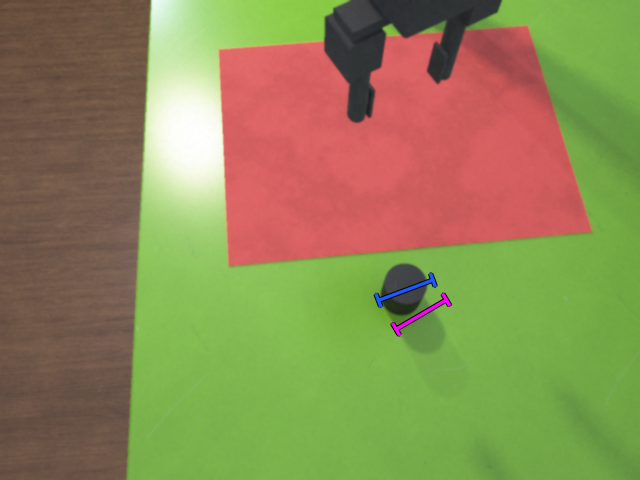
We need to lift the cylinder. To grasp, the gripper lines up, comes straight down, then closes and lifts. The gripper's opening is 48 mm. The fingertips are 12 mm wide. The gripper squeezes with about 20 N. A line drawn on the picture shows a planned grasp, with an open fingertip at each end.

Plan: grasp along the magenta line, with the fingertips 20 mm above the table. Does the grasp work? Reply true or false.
false
